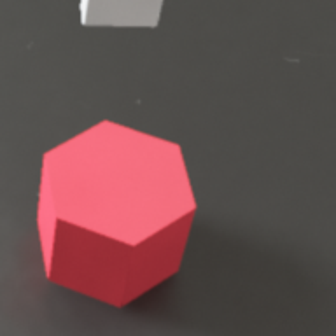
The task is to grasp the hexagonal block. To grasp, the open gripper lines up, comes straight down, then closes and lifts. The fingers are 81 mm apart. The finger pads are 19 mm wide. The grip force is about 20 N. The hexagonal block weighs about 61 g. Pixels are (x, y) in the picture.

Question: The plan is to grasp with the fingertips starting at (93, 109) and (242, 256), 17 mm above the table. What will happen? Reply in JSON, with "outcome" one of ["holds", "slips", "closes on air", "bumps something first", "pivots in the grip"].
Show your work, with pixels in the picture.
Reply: Way in: clear.
The fingers overlap it by 20 mm from their tips.
They meet a corner or a slope.
That's too steep for friction to hold.
Answer: {"outcome": "slips"}
